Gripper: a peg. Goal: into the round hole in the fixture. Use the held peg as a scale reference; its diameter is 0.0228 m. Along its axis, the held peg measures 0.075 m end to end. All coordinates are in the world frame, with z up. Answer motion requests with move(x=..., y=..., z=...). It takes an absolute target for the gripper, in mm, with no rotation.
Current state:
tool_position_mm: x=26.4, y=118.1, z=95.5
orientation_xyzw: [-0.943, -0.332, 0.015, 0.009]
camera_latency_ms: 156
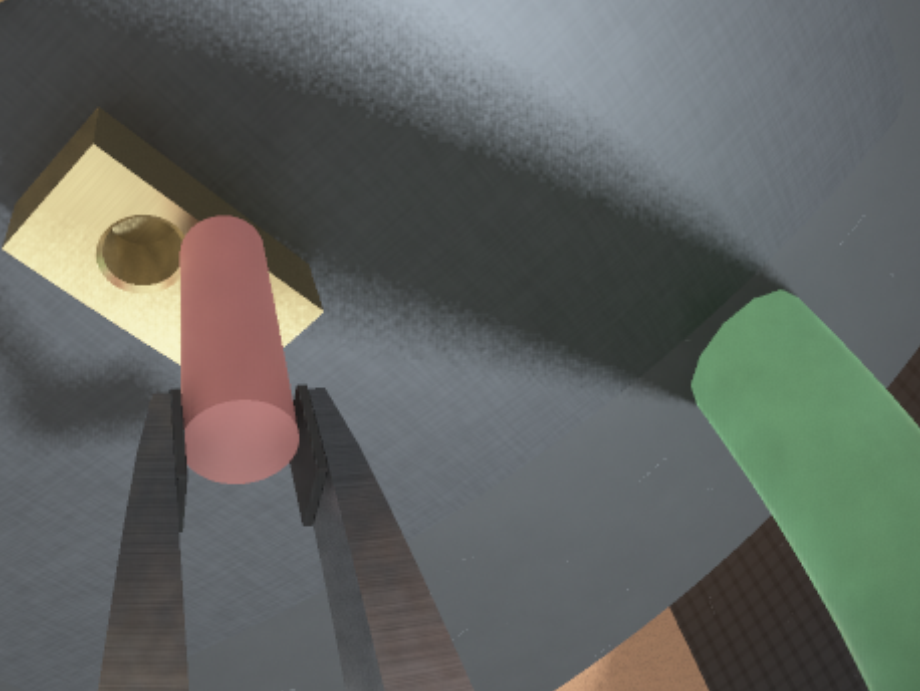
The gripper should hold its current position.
move(x=26.4, y=118.1, z=95.5)
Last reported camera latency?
156 ms
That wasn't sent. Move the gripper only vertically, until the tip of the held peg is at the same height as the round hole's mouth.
move(x=26.4, y=118.1, z=88.2)
